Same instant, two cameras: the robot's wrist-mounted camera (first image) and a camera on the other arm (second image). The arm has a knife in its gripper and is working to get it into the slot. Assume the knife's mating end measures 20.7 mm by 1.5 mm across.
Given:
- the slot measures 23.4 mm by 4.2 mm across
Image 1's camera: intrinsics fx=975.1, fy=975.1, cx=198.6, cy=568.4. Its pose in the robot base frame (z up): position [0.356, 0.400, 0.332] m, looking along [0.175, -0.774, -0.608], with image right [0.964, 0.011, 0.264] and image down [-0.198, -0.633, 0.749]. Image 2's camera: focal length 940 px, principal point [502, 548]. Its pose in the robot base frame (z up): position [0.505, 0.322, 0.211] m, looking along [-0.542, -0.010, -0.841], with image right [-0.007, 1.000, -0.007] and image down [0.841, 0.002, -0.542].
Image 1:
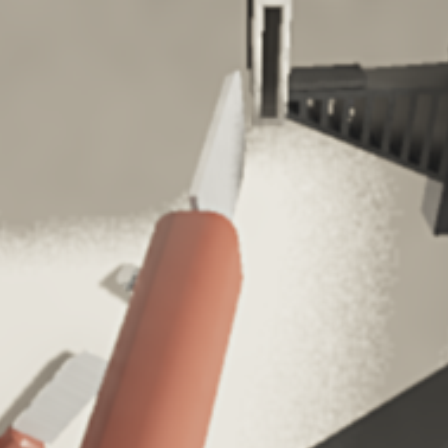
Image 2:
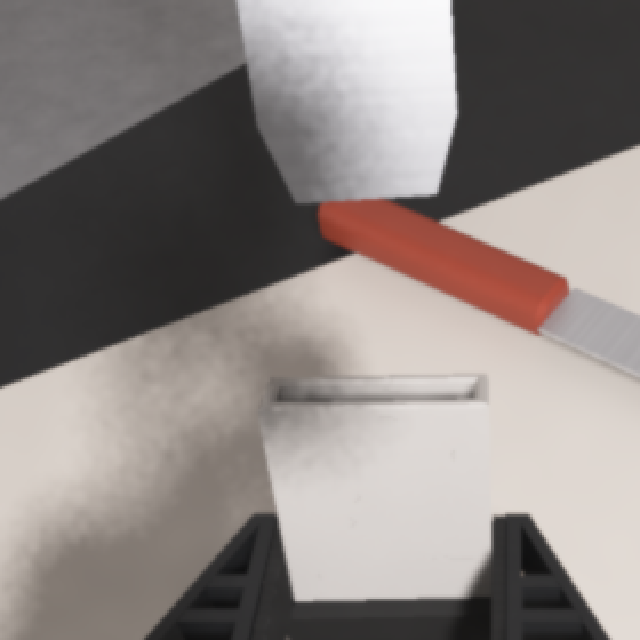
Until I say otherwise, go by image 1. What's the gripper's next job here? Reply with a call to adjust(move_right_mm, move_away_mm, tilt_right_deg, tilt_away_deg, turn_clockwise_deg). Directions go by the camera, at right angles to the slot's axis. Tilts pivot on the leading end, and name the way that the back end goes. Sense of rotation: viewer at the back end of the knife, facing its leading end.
adjust(6.0, 0.5, 8, -2, 6)
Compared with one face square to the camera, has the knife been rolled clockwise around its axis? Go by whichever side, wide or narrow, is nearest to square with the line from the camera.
no
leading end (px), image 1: [241, 109]
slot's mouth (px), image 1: [270, 65]
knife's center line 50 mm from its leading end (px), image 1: [199, 255]
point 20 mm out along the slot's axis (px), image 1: [271, 110]
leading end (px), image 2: [366, 198]
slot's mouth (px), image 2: [375, 389]
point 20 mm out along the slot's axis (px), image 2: [358, 222]
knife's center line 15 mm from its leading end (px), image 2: [349, 43]
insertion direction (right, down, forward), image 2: [0.00, 0.77, 0.64]
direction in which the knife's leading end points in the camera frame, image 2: [0.04, 0.85, 0.53]
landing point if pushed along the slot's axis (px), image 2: [382, 364]
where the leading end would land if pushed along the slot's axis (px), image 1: [242, 64]
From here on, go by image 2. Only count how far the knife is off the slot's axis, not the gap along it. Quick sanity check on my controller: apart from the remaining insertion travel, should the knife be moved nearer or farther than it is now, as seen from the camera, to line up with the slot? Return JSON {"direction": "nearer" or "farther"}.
{"direction": "nearer"}
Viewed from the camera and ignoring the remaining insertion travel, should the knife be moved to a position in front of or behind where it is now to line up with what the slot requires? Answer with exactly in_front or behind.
in_front
